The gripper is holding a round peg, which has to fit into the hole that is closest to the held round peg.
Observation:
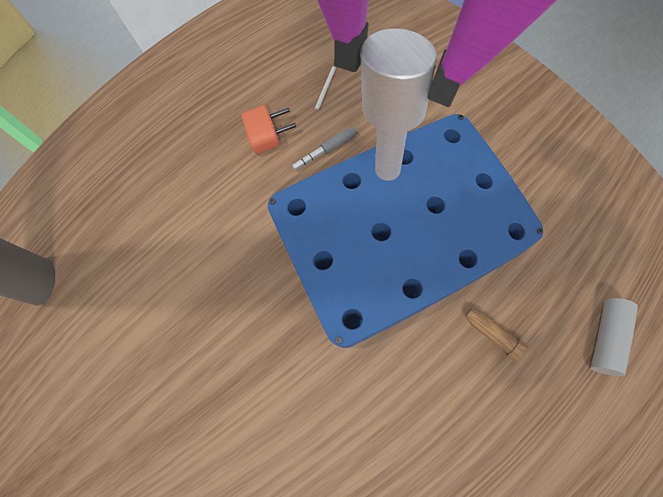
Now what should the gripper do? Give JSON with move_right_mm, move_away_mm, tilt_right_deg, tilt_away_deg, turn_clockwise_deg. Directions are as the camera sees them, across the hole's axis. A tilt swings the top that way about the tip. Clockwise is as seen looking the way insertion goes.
{"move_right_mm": 0.0, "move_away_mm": 0.1, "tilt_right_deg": 0, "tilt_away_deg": 0, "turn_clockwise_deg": 0}
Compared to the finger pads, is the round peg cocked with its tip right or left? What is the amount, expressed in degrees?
right, 5.5 degrees
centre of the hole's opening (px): [381, 231]
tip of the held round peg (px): [387, 169]
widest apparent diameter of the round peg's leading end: 25 px
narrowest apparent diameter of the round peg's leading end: 22 px
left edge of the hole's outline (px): [371, 230]
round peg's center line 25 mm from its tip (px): [391, 139]
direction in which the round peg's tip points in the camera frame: [0.09, 0.28, 0.96]
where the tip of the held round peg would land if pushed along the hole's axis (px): [381, 231]
